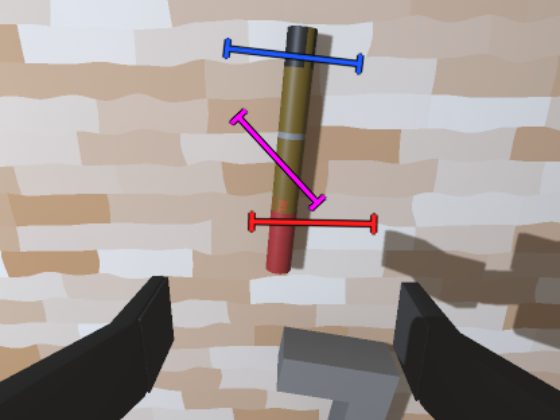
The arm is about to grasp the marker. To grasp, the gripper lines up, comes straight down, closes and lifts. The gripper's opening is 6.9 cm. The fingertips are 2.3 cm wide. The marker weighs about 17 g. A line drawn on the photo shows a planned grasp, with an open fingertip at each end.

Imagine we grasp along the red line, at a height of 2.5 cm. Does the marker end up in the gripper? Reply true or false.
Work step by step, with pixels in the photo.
Open fingertips: [251, 221] and [373, 223]
Way in: clear.
Between the pads: nothing. They close 0.9 cm short of it.
Answer: false
